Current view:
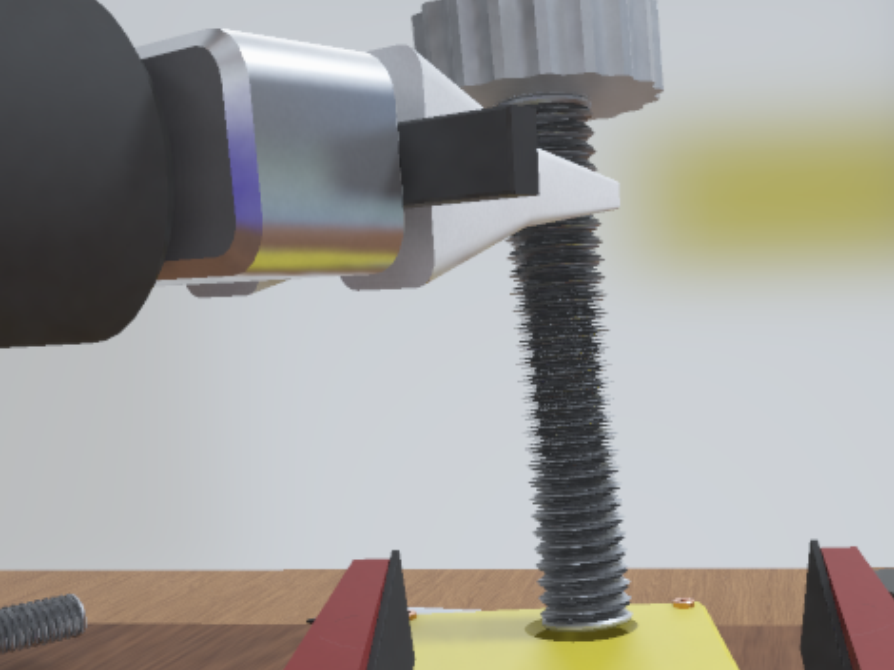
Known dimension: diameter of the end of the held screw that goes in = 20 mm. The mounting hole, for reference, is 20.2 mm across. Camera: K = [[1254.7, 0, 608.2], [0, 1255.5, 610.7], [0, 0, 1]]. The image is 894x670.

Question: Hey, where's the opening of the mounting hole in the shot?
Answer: (581, 626)
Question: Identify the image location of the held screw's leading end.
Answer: (587, 623)
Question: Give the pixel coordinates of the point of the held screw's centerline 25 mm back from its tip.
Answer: (577, 505)
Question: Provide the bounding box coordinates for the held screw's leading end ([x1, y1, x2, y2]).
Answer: [545, 614, 629, 632]
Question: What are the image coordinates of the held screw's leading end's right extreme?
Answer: (629, 619)
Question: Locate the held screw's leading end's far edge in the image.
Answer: (586, 615)
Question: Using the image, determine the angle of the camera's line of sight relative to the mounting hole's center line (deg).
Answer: 75°
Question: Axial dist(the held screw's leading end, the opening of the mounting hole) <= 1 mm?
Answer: Yes
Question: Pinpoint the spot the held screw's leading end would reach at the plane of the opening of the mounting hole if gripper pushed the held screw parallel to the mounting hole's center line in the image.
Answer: (587, 626)
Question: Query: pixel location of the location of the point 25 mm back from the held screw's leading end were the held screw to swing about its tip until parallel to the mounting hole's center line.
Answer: (582, 506)
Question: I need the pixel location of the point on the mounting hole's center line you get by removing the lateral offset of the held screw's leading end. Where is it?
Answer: (581, 622)
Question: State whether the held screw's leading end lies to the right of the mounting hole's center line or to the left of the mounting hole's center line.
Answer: Right
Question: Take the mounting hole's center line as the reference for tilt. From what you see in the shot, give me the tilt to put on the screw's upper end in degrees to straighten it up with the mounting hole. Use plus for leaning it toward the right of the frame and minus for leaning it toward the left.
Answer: 3°
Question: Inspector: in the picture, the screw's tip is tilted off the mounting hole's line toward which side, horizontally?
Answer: Right
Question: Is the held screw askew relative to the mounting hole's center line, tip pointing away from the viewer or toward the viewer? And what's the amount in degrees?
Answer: Toward, 4°
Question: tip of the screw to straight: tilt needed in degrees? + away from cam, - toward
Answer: +4°
